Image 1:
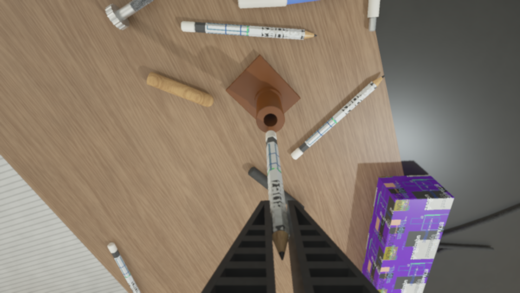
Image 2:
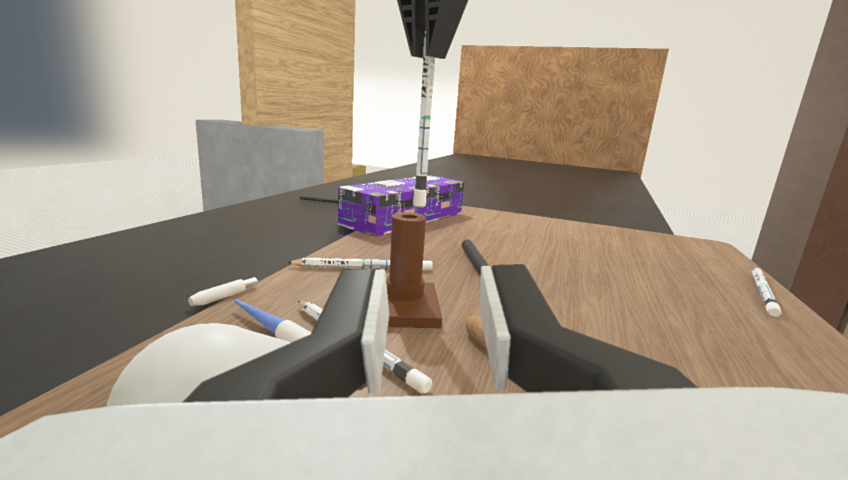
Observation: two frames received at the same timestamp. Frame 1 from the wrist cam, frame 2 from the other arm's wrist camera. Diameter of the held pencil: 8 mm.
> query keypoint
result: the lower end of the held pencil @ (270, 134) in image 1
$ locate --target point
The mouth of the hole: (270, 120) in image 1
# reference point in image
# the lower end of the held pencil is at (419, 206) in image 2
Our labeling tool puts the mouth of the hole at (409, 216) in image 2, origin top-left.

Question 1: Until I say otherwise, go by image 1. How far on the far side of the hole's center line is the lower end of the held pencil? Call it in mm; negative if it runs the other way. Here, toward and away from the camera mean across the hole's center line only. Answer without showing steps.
+9.8
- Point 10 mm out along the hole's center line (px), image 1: (270, 124)
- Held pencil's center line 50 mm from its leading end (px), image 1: (273, 168)
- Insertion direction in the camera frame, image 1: [0.00, -0.43, 0.90]
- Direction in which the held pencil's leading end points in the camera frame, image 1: [0.00, -0.43, 0.90]
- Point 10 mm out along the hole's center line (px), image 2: (410, 201)
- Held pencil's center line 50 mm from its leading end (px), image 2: (424, 128)
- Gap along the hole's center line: 5.5 mm
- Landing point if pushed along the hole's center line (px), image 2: (418, 214)
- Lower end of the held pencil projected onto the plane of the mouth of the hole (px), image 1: (270, 132)
